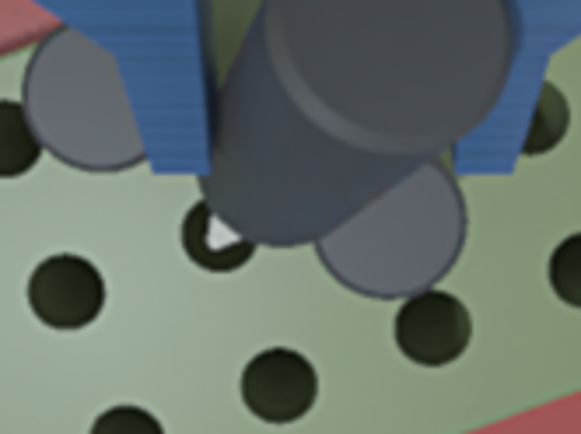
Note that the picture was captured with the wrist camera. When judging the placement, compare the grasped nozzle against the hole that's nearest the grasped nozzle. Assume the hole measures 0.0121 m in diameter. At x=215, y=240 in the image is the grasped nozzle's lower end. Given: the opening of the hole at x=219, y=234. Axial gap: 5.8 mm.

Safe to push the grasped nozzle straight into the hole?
Not yet. Tilt the grasped nozzle's back end 13° left and 19° down in the image, pivoting on its tip. Then guide it straight in.

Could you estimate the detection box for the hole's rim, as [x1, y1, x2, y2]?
[180, 194, 259, 273]

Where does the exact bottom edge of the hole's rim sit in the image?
x=220, y=273

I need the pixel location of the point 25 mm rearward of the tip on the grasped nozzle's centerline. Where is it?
x=242, y=207

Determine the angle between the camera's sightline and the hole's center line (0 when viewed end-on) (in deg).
12

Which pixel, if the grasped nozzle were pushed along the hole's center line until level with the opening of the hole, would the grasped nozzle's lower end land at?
x=219, y=233
